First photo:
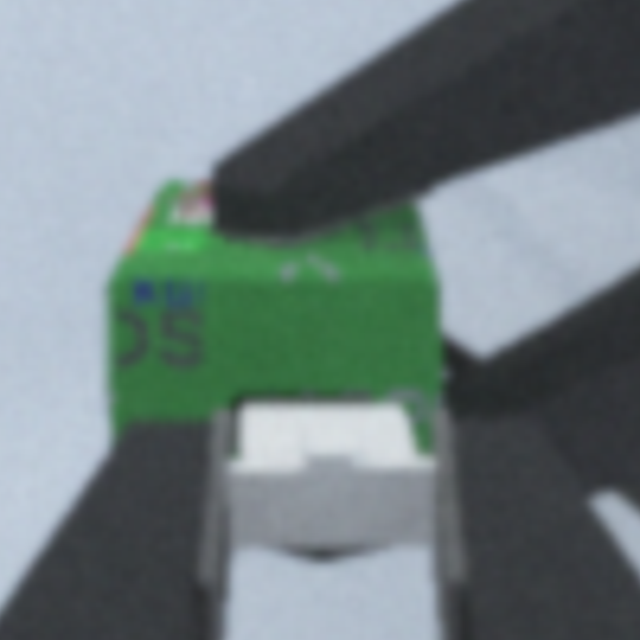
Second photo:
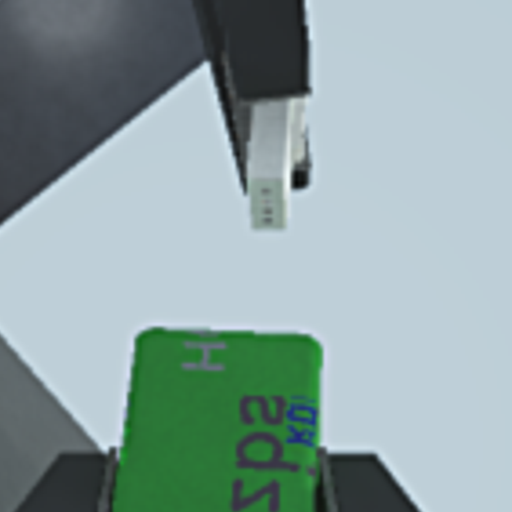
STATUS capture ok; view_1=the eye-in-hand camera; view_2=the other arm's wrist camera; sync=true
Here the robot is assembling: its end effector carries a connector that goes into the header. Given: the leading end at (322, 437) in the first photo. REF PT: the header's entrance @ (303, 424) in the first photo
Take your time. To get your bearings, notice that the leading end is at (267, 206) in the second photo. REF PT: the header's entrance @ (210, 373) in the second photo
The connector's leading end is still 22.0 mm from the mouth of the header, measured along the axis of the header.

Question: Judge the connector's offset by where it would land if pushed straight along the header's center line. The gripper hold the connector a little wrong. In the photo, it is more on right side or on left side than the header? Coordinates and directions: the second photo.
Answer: Right side
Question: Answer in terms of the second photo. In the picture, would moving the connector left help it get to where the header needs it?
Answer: Yes
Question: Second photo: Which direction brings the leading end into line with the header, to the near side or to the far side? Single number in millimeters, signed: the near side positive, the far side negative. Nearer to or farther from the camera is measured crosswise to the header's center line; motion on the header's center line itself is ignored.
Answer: -2
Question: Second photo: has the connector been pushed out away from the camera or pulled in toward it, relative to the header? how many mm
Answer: pulled in toward the camera, 2 mm
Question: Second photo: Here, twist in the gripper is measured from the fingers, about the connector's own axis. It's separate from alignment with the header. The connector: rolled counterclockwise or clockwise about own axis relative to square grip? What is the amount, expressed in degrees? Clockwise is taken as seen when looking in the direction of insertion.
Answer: 0 degrees
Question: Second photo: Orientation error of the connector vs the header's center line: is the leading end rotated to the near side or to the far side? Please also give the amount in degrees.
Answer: 2 degrees to the far side
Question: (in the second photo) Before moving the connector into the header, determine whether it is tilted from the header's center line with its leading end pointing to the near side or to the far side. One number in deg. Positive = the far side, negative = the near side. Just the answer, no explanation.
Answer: 2
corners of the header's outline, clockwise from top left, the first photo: (230, 394), (375, 394), (375, 454), (231, 455)
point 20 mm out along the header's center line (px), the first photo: (299, 497)
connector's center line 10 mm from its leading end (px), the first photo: (328, 477)
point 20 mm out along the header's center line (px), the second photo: (225, 226)
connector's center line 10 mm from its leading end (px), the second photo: (272, 137)
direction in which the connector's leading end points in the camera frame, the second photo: [-0.08, 0.92, -0.38]
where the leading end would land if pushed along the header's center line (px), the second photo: (253, 369)
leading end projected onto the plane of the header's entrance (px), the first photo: (323, 364)
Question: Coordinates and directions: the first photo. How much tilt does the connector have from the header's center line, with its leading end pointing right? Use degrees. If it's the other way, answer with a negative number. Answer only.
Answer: -2
